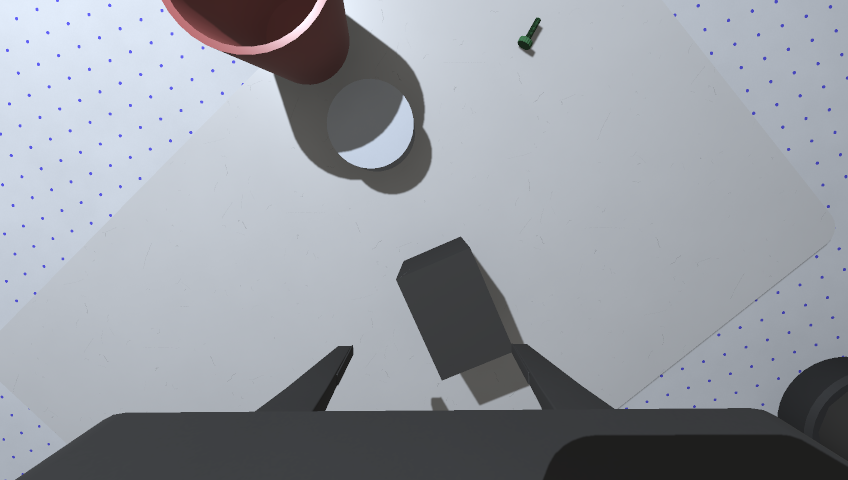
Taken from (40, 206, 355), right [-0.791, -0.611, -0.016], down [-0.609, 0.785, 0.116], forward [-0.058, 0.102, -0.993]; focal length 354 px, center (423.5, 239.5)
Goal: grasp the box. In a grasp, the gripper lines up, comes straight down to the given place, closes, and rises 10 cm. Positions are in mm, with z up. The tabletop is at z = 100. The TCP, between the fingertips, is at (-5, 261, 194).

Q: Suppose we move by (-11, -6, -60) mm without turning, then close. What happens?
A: It's held firmly, and lifts cleanly.

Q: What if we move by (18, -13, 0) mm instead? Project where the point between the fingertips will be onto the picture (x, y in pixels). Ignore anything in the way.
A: (419, 305)

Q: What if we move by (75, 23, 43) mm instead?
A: (223, 324)

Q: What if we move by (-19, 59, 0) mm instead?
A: (389, 462)

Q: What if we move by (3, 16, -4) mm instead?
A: (406, 365)
